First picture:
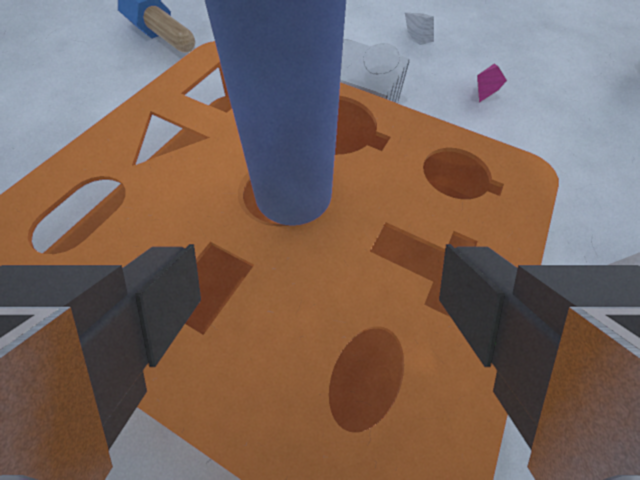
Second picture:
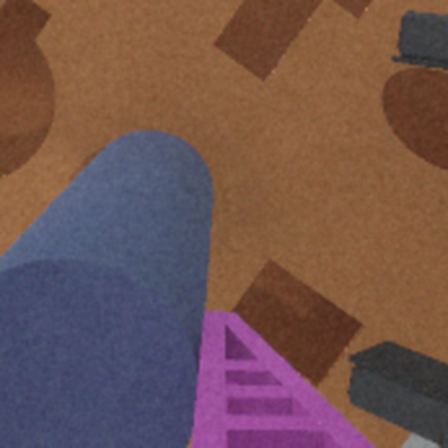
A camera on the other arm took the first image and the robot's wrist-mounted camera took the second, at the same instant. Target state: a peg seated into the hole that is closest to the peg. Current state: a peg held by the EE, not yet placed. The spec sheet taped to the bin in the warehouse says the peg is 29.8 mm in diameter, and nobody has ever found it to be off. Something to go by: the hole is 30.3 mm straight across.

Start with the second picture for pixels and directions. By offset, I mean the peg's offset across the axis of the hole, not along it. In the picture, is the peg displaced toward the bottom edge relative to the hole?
No
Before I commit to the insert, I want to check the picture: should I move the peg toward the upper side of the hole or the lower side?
Move it toward the lower side in the picture.
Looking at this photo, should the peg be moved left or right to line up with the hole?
It should be moved left.
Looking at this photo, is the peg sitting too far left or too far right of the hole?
It's sitting too far right.
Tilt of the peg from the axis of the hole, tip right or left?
Left
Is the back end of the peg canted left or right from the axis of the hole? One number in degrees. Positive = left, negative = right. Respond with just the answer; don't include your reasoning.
-2
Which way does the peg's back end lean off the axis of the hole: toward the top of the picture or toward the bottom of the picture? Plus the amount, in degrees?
2° down
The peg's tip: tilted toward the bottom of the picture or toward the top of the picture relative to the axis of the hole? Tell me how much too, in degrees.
2° up
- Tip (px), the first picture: [293, 192]
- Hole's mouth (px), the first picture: [280, 191]
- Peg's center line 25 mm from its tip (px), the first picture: [289, 146]
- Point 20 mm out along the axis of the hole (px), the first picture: [277, 155]
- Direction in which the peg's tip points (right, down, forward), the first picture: [-0.02, 0.48, 0.88]
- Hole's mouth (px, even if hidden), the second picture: [133, 212]
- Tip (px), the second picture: [149, 193]
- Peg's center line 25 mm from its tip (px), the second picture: [138, 218]
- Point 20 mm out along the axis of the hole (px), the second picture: [120, 230]
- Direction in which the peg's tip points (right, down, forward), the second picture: [-0.04, -0.12, 0.99]
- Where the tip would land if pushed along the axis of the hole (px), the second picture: [151, 191]
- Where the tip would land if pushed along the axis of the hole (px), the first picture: [293, 198]
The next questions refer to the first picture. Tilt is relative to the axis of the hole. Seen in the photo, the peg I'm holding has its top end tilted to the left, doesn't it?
Yes
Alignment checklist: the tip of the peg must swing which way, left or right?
left
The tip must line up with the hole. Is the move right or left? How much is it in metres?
0.0051 m left
